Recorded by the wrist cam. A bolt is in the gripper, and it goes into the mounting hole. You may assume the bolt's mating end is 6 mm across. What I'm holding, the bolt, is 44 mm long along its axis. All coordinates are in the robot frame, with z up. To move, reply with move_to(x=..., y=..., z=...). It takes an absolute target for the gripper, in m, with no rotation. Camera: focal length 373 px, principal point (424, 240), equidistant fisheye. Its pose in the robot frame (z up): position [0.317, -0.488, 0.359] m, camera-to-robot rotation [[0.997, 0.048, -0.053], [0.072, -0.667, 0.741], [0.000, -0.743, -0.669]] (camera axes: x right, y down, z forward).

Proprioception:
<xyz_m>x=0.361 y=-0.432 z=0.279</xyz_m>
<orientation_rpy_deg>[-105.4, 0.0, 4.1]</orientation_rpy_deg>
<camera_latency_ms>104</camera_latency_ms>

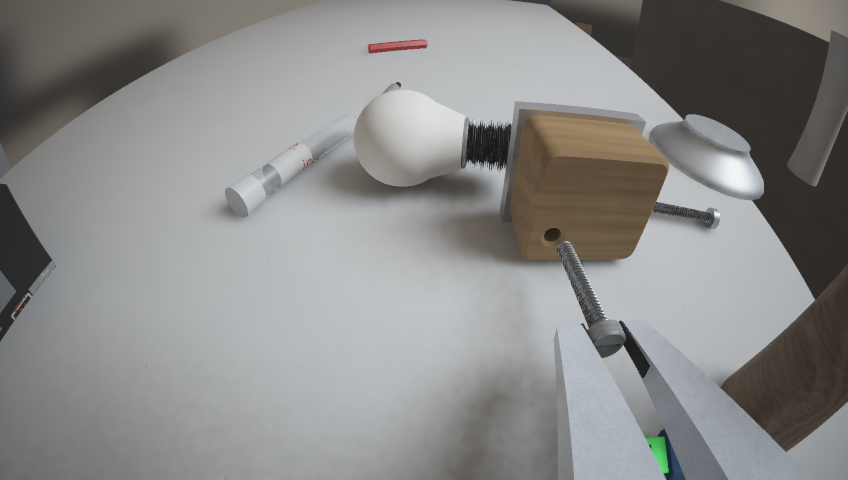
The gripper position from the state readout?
x=0.361 y=-0.432 z=0.279
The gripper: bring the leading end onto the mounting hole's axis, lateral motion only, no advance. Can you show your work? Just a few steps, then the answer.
Now at x=0.361 y=-0.432 z=0.279
Move by x=0.000 y=0.000 z=-0.004
x: 0.361 + 0.000 = 0.361
y: -0.432 + 0.000 = -0.432
z: 0.279 - 0.004 = 0.275
=> move_to(x=0.361, y=-0.432, z=0.275)
